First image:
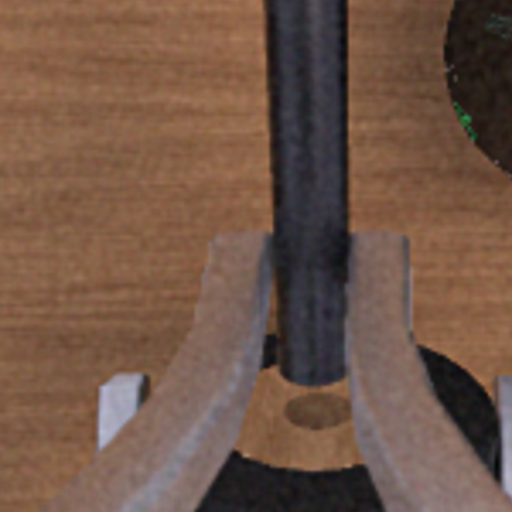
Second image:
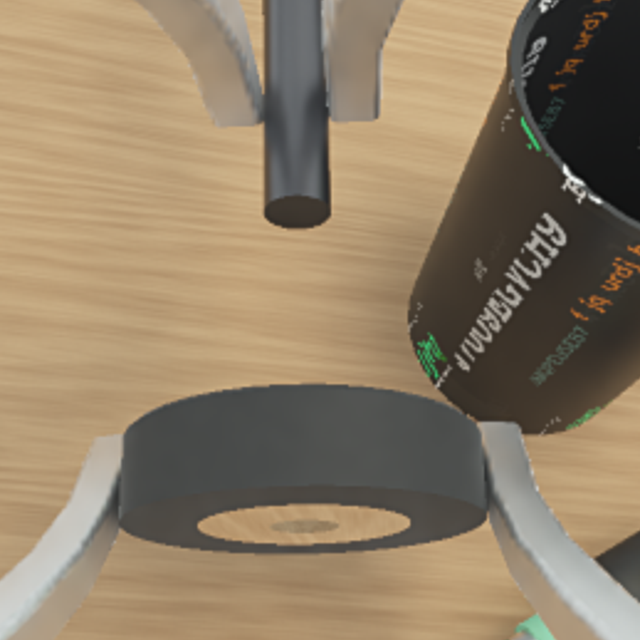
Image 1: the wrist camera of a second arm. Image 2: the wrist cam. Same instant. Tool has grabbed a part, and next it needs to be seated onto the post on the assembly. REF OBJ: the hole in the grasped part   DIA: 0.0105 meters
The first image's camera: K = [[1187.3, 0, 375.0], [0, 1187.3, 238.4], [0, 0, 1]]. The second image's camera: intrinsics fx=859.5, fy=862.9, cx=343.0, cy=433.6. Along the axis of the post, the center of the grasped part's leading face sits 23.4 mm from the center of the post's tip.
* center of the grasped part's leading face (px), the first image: (318, 410)
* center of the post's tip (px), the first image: (315, 367)
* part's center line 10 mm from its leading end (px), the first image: (319, 466)
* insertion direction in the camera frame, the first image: [0.00, -0.90, -0.43]
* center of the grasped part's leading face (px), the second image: (303, 441)
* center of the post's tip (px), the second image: (297, 213)
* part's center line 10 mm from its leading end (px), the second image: (304, 507)
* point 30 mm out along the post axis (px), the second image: (300, 441)
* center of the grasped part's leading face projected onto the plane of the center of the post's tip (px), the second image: (301, 297)
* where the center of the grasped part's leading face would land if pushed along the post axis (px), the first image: (315, 269)

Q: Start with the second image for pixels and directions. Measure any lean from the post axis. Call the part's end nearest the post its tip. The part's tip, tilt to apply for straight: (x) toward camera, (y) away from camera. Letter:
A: x

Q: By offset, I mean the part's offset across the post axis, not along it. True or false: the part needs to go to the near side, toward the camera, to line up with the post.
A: True

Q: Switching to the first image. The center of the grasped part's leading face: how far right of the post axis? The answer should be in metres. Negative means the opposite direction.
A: 0.000

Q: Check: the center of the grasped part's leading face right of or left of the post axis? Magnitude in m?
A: 0.000 m
